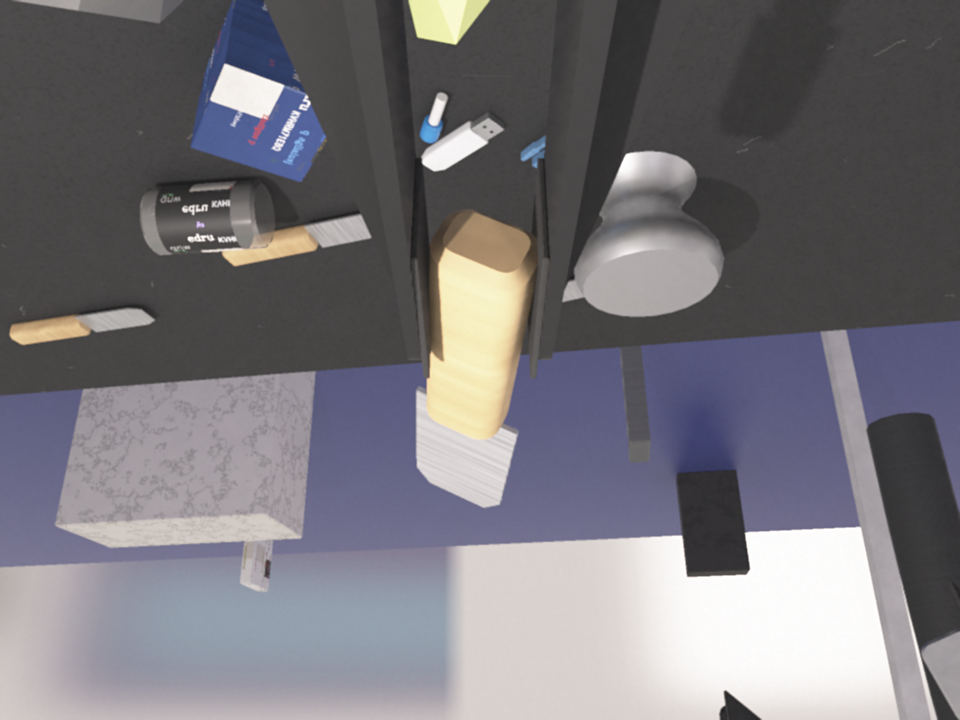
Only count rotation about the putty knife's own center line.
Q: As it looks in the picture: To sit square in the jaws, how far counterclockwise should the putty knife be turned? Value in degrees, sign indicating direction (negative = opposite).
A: 25

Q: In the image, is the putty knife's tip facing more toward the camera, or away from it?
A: away

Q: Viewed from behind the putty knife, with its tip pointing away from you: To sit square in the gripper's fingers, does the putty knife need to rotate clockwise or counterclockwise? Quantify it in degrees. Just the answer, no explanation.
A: 25° counterclockwise

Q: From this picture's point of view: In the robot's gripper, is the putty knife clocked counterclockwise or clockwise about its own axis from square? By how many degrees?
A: 25° clockwise
